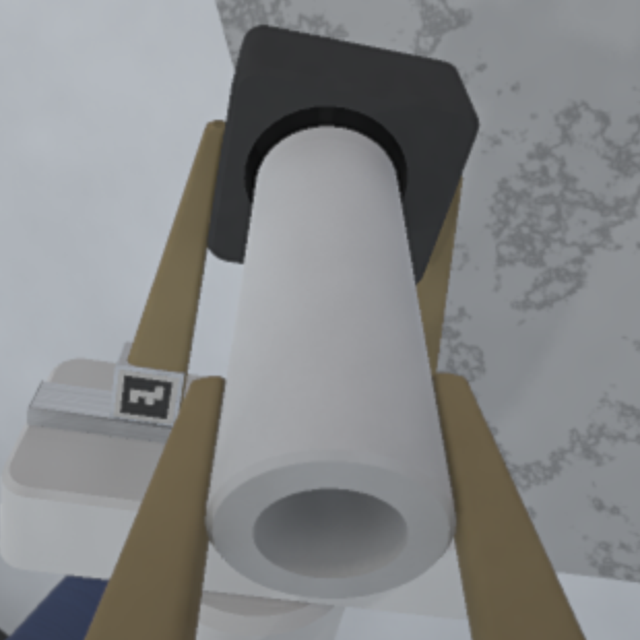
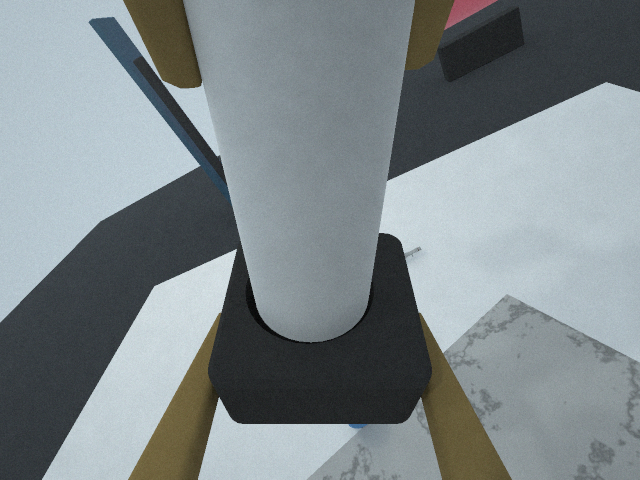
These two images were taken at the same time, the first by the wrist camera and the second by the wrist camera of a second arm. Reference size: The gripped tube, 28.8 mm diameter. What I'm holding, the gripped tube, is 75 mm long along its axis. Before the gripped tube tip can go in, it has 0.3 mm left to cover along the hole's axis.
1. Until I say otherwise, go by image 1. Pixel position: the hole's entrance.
(325, 180)
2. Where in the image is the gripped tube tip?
(326, 190)
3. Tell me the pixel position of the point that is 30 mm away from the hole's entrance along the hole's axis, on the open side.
(327, 274)
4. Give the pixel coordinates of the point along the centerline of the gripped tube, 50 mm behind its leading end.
(328, 373)
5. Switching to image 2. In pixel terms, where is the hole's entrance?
(309, 285)
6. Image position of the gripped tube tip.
(312, 290)
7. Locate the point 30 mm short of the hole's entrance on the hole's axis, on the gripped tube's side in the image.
(306, 191)
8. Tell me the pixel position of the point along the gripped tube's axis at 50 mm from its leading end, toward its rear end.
(304, 89)
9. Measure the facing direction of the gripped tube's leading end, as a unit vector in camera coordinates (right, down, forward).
[0.01, 0.72, 0.70]
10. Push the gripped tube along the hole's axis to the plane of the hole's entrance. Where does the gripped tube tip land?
(312, 291)
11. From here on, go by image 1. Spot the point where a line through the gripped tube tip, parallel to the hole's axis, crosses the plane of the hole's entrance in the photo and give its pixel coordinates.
(326, 189)
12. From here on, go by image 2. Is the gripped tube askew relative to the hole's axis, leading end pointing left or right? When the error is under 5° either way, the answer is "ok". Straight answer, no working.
ok
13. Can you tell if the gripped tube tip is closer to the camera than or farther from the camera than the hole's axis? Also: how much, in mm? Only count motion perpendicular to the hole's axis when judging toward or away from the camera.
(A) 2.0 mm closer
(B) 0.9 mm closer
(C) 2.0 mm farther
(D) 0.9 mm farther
A
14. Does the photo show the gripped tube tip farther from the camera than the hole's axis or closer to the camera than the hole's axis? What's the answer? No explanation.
closer
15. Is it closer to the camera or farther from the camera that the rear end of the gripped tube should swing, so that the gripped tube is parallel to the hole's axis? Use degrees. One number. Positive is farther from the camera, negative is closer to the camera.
0
